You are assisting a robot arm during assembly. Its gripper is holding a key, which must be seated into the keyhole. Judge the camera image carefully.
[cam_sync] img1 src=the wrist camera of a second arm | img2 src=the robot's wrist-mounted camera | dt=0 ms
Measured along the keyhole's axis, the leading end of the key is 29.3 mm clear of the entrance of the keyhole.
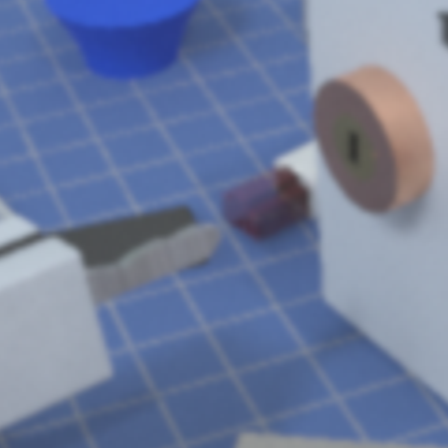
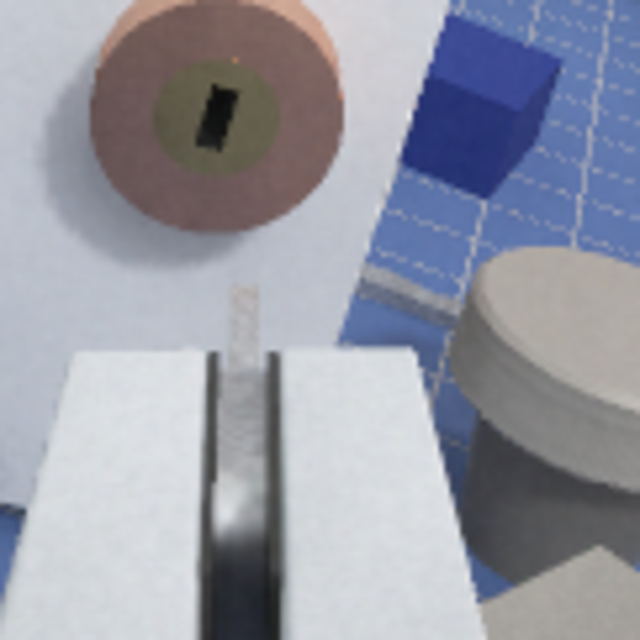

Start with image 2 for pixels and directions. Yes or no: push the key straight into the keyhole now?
No. Turn the key 16° clockwise, as seen from its back end. Shift the key 0.3 cm left and 0.3 cm closer to the camera. Then slide it straight in.
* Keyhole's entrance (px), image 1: (354, 147)
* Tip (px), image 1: (217, 231)
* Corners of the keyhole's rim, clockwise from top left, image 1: (348, 127), (358, 134), (359, 167), (350, 160)
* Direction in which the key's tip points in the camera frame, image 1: [0.78, -0.28, 0.56]
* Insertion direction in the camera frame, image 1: [0.78, -0.28, 0.56]
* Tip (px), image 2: (244, 294)
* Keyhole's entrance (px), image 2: (217, 118)
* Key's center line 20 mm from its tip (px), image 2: (242, 426)
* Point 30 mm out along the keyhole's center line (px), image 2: (210, 266)
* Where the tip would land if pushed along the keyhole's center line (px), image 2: (246, 146)
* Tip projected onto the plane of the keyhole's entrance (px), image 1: (366, 167)
